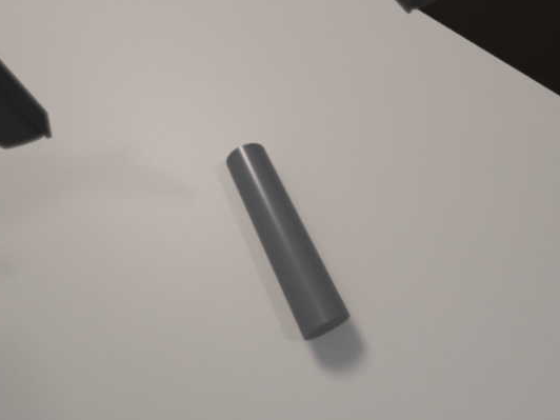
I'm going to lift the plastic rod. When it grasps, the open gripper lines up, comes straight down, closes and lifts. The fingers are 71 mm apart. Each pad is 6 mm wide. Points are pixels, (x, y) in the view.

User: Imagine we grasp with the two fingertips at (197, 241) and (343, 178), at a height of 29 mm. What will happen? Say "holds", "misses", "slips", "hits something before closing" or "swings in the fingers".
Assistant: misses
